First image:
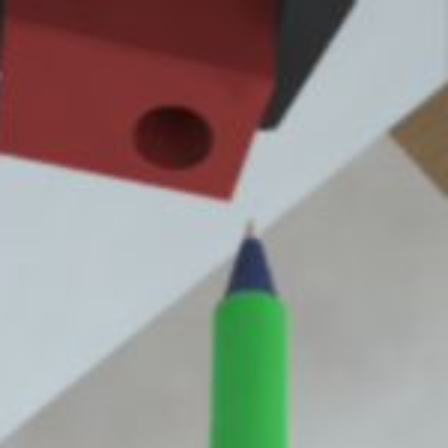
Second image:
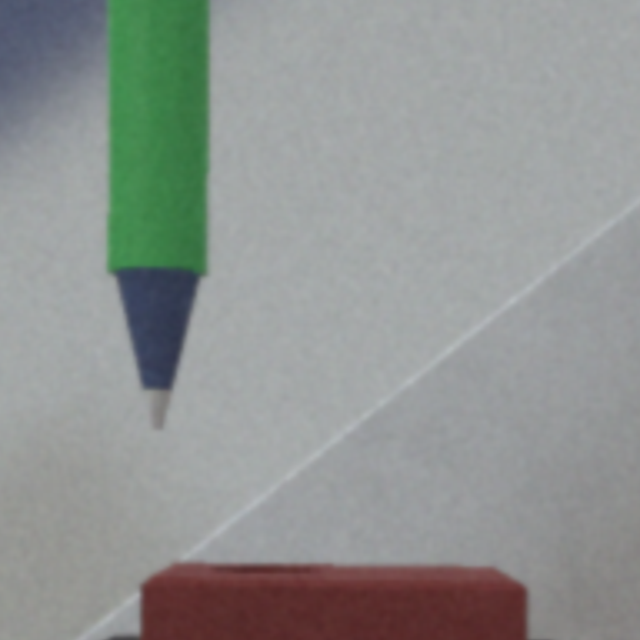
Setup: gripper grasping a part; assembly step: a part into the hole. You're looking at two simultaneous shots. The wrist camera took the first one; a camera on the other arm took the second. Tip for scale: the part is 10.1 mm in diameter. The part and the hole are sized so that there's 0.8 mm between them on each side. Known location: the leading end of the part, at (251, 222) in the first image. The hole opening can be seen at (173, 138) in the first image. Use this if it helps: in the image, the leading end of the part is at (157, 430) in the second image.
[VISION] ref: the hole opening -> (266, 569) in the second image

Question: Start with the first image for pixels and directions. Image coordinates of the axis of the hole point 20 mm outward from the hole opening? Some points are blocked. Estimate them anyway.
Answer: (168, 253)
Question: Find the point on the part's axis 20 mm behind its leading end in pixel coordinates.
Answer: (249, 343)
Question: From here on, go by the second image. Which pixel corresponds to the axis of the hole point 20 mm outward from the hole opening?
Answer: (268, 374)
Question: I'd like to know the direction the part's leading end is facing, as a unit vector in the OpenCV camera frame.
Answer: [-0.01, 1.00, 0.05]
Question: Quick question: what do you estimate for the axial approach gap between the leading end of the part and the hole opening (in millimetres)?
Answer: 14.1
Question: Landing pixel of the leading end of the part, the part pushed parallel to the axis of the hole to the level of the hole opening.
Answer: (156, 569)
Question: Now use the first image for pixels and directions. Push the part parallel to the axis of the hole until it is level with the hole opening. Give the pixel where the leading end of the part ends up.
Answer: (252, 142)
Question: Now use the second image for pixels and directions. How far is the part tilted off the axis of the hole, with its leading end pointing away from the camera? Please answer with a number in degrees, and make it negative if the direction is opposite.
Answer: 0
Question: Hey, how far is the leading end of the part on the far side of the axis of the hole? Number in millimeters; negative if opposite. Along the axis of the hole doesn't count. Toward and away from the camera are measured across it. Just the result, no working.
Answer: -1.3
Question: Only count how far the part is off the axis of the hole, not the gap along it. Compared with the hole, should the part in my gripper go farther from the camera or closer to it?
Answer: It should go farther from the camera.
